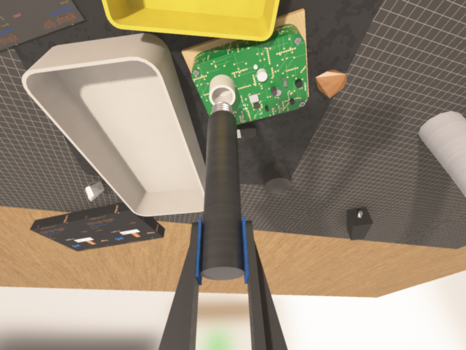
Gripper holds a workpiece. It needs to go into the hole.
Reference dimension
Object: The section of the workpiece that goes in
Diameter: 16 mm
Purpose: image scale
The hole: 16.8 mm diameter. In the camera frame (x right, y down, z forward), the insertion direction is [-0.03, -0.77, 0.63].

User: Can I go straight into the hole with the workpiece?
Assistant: Yes. It's lined up and straight, so push it straight in.
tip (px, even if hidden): (222, 110)
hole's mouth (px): (222, 97)
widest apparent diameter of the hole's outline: 21 px
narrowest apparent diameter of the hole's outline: 19 px
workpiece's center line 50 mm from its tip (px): (222, 159)
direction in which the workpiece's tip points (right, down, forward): [-0.03, -0.77, 0.63]
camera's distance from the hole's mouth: 19.5 cm
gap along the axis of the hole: 17 mm
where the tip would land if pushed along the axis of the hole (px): (222, 97)
